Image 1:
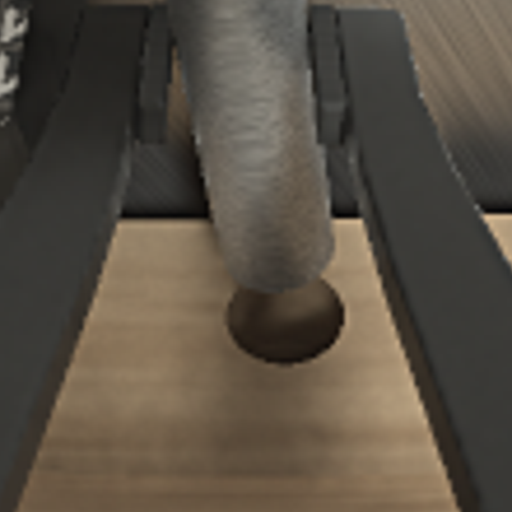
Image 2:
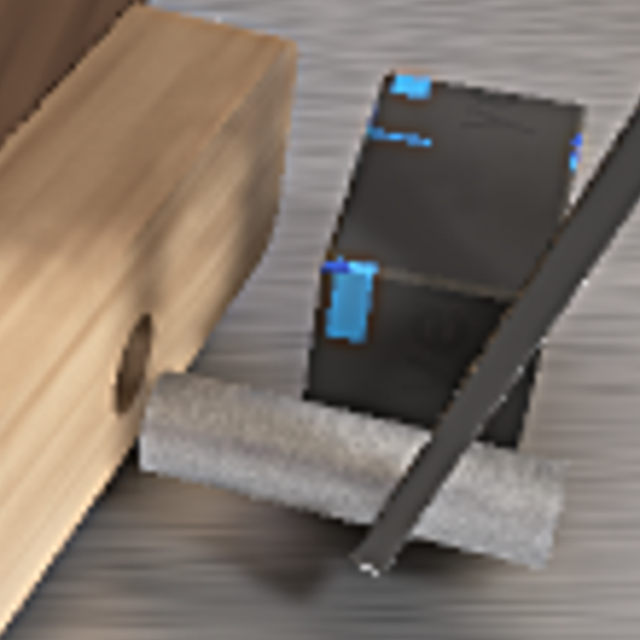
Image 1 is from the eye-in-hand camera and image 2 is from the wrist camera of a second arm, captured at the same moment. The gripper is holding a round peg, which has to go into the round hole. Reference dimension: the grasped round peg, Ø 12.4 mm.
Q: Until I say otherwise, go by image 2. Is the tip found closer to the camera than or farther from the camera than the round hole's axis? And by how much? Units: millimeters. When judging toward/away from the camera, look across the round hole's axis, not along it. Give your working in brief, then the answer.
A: Image 2: tip at (153, 418), round hole at (133, 365)
Image 1: tip at (277, 247), round hole at (285, 315)
Let g be the gap along the axis, d the offset away from image 2's camera, and s the offset downward in image 2
s ≈ 5.4 mm
In image 2 it looks 4.0 mm out along the axis: 0.96 g + 0.26 d = 4.0
In image 1 it looks -0.8 mm across the axis (right is positive): -0.81 d + 0.59 s = -0.8
Solving: g = 2.8 mm, d = 4.9 mm
Answer: Farther, 4.9 mm
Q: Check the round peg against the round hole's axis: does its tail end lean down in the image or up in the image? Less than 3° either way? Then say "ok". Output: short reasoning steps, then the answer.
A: Tip at (153, 418)
30 mm back along its center line: (399, 478)
If it were straight, that would be at (393, 488)
The difference has a component of 11.0 px up in the image
At about 8.58 px/mm, that's 11.0 / 8.58 = 1.3 mm
Its tail end leans asin(1.3 / 30) = 2° that way, so its tip points down in the image
Answer: ok
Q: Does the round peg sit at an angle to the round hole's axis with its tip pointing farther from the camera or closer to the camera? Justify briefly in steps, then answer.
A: If it were straight, the round peg would be seen about 75° from end-on
It's seen about 80° from end-on
Its tail end leans 80 - 75 = 5° farther from the camera, so its tip points closer to the camera
Answer: Closer
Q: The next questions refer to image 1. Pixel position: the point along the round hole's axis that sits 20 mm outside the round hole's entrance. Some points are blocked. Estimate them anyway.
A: (284, 203)
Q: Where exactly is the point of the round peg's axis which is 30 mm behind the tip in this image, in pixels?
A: (245, 57)
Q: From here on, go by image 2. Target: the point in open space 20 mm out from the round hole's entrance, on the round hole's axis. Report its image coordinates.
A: (293, 411)
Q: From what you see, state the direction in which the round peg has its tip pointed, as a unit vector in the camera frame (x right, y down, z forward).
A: [-0.94, -0.24, 0.23]
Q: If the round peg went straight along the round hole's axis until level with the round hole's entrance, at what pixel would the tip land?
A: (131, 412)
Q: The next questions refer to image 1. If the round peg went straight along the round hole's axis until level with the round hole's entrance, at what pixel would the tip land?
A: (278, 262)
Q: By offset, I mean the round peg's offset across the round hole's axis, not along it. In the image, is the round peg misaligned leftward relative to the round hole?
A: Yes
